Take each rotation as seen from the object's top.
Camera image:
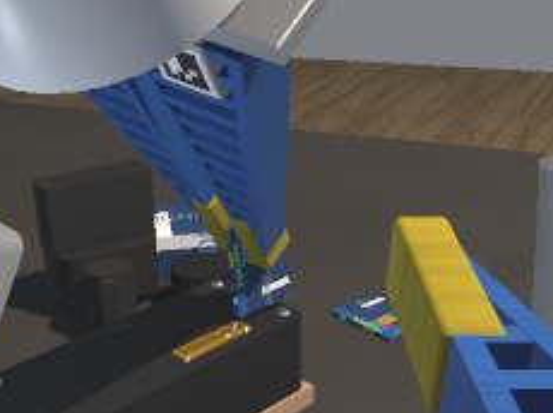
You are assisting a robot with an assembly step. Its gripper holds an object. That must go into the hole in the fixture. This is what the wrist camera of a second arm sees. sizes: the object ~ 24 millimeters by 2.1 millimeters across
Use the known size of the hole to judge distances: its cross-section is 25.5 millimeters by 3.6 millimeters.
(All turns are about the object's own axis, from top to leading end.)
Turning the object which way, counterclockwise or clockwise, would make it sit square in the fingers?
Counterclockwise
